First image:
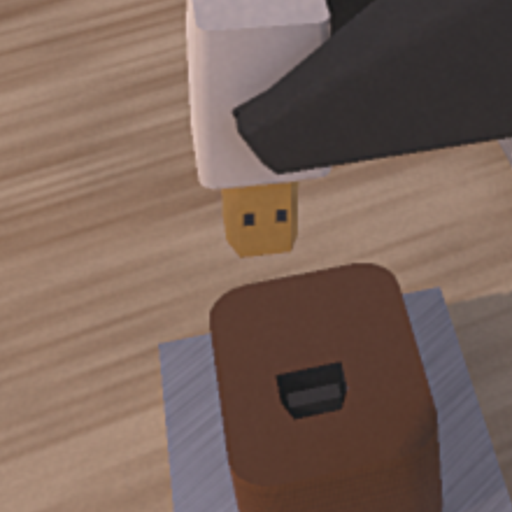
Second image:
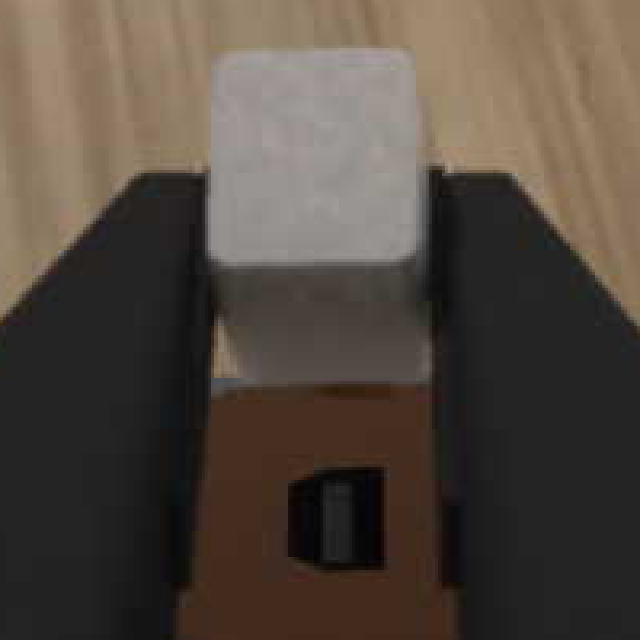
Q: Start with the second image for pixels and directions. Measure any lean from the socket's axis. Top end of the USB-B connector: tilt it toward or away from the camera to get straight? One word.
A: away

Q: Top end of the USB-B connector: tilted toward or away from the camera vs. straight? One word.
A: toward

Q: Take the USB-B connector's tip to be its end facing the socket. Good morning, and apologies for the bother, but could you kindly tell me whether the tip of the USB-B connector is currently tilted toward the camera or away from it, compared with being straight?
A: Away

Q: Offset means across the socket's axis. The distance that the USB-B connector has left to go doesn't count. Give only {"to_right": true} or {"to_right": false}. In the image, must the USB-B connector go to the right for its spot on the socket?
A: {"to_right": false}

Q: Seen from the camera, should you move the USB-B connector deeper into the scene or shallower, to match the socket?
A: Shallower

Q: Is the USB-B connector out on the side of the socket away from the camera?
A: Yes
